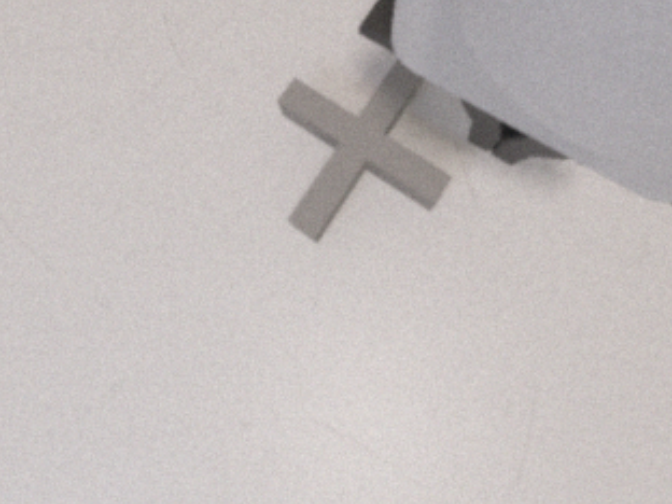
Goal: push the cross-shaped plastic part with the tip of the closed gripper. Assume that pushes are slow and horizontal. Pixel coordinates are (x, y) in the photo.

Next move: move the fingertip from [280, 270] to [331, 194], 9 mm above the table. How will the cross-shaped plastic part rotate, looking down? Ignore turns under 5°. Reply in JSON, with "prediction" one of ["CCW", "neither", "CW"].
{"prediction": "neither"}
